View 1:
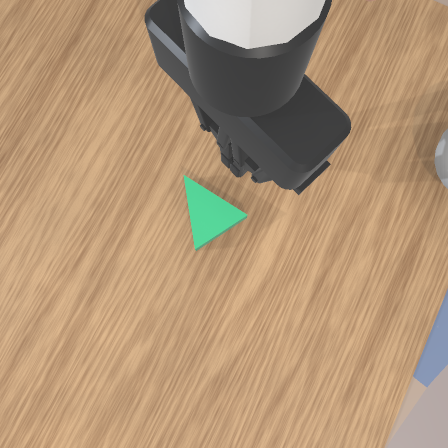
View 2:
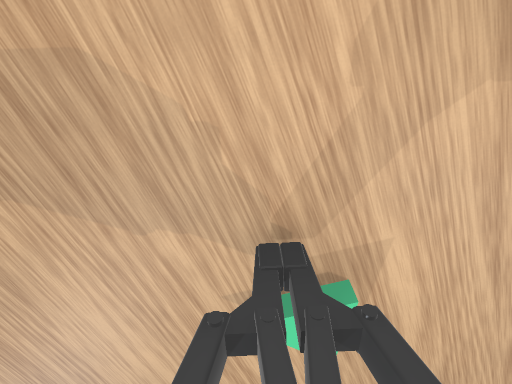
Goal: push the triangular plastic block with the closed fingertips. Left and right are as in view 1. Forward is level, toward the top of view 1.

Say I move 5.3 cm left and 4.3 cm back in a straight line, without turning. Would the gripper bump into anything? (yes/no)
yes
